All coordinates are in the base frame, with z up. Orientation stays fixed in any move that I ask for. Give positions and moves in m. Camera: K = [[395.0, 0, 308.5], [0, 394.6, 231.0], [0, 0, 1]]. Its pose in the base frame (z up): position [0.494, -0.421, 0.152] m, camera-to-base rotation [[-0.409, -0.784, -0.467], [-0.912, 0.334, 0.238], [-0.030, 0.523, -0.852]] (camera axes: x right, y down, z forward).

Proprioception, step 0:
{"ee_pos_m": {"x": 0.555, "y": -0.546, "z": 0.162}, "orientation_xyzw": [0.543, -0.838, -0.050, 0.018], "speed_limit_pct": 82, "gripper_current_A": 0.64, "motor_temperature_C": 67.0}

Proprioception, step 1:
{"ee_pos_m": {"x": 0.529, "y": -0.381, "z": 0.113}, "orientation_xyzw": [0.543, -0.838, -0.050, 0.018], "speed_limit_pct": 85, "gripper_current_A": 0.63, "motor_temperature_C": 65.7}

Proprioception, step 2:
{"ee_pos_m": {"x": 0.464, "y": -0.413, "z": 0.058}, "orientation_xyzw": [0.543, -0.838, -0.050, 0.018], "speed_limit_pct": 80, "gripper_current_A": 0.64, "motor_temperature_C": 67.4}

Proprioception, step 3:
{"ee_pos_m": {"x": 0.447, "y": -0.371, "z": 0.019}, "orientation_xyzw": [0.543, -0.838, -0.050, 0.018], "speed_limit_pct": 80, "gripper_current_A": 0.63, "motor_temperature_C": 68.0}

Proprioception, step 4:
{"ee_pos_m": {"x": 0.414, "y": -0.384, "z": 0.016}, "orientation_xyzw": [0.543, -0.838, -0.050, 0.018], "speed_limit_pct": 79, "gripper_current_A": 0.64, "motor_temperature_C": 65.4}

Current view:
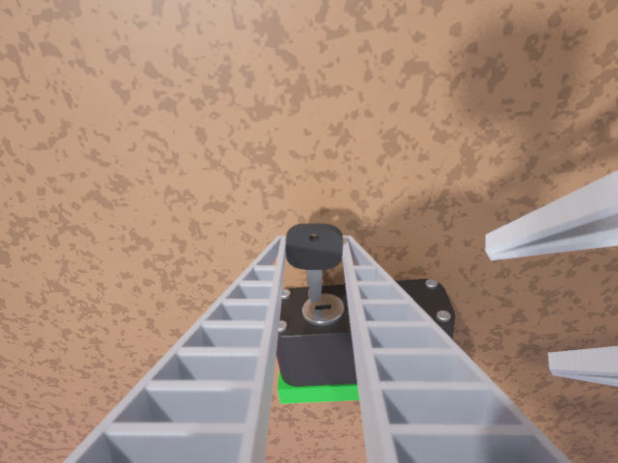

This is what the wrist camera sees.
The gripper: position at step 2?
{"x": 0.464, "y": -0.413, "z": 0.058}

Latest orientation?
[0.543, -0.838, -0.050, 0.018]

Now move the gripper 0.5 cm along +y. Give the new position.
{"x": 0.414, "y": -0.379, "z": 0.016}
